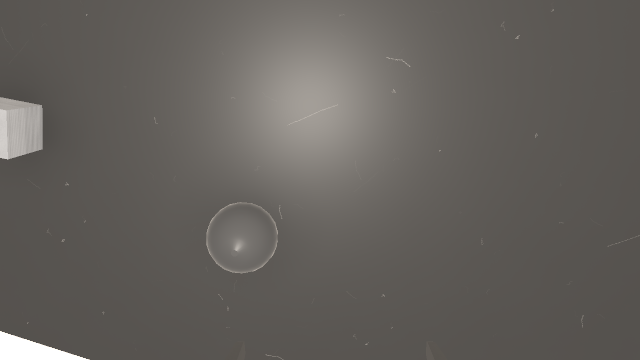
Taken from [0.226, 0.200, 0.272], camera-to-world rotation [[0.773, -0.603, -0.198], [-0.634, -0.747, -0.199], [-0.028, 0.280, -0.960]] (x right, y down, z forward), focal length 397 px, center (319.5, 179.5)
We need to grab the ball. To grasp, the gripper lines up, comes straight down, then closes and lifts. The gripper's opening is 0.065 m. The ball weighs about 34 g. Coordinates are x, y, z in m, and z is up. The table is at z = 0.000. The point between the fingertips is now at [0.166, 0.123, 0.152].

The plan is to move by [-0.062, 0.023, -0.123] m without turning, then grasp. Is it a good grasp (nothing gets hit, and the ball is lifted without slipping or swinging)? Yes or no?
Yes

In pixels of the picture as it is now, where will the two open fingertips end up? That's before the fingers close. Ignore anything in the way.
[192, 247] and [288, 246]

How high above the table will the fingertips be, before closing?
0.029 m

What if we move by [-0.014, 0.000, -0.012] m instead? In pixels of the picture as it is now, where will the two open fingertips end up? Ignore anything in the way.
[225, 344] and [389, 344]

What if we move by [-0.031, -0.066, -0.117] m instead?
[310, 317] and [404, 317]

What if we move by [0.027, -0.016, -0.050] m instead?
[330, 267] and [467, 266]

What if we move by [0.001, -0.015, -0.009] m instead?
[277, 356] and [445, 356]

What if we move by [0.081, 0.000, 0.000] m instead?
[430, 215] and [638, 213]
